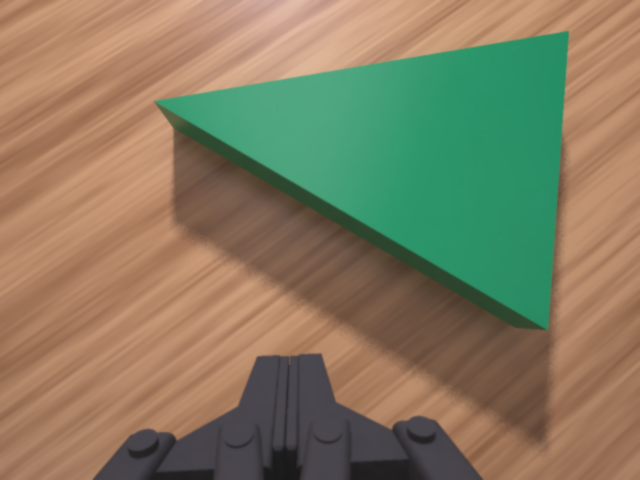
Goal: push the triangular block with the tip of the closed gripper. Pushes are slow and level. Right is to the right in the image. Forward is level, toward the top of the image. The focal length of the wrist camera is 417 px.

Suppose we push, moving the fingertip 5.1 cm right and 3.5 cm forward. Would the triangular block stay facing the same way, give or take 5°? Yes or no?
No

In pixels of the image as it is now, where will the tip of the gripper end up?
(501, 228)

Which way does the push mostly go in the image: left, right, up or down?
right

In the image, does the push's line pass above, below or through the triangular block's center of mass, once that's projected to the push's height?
Below it
